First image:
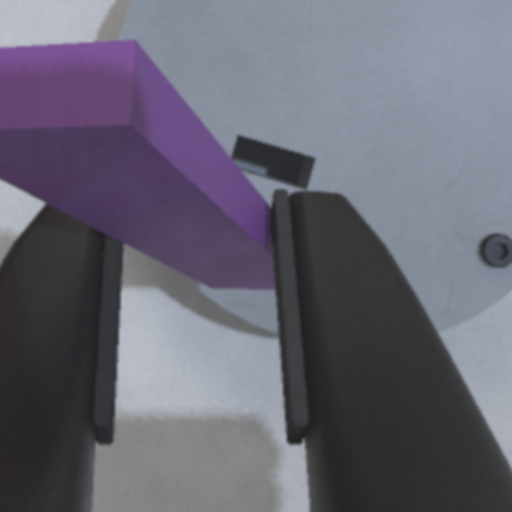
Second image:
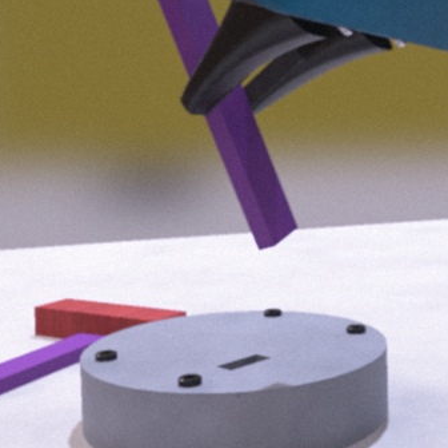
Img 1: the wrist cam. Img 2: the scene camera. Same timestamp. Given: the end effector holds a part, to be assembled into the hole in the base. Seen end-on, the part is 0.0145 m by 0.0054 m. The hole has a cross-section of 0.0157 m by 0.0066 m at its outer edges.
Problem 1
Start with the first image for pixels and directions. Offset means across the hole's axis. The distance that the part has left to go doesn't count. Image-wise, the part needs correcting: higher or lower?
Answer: Higher
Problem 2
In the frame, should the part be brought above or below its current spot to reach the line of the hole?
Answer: Above
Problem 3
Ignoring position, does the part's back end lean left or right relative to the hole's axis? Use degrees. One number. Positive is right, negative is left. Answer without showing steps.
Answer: -13
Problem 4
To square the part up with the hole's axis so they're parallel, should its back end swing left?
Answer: No
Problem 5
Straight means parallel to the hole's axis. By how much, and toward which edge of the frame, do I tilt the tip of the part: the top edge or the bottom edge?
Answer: 16° toward the top edge
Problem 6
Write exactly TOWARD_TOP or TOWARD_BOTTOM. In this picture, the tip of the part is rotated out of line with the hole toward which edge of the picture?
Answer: TOWARD_BOTTOM
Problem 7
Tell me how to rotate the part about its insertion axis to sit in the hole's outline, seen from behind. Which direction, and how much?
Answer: Clockwise, 17 degrees
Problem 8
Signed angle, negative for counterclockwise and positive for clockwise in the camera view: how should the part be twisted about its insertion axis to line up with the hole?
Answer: 17°
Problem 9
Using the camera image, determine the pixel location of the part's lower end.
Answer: (260, 271)
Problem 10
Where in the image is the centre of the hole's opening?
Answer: (272, 162)
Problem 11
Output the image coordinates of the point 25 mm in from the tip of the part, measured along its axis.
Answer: (226, 245)
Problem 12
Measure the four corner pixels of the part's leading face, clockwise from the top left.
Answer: (213, 253), (308, 253), (308, 290), (212, 289)
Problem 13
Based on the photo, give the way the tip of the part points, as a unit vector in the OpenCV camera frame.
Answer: [0.24, 0.34, 0.91]
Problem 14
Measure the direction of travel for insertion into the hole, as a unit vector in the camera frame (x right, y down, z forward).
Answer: [0.03, 0.07, 1.00]
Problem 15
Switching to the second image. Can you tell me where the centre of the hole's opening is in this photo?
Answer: (244, 362)
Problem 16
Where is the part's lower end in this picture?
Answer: (278, 239)
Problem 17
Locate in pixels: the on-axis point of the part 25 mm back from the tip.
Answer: (245, 155)
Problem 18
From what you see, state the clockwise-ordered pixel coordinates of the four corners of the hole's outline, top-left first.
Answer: (215, 366), (256, 354), (271, 357), (230, 370)
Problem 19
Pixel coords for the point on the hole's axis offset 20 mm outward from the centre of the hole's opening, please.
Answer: (242, 293)
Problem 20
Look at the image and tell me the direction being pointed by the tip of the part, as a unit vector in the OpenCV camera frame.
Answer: [0.35, 0.93, 0.13]
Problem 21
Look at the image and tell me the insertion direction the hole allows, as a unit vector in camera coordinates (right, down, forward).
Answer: [0.02, 1.00, 0.05]
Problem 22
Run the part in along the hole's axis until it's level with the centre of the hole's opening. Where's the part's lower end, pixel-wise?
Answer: (281, 371)
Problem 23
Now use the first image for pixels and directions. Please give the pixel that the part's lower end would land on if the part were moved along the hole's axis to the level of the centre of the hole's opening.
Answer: (249, 241)
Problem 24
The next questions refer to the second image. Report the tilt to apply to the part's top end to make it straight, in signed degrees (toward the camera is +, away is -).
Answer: -3°
